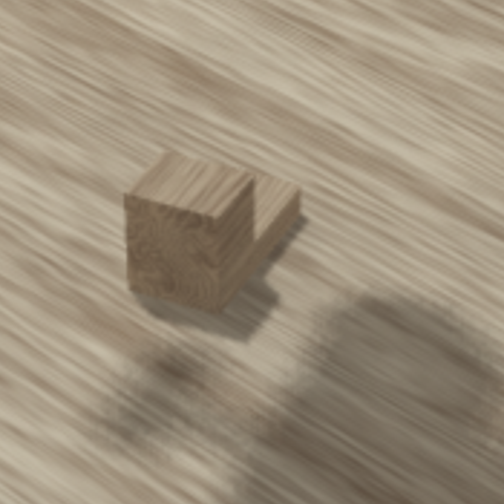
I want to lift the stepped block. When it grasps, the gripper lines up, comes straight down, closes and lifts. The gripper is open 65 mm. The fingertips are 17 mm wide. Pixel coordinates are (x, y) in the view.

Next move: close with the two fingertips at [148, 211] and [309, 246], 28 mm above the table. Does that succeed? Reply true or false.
false
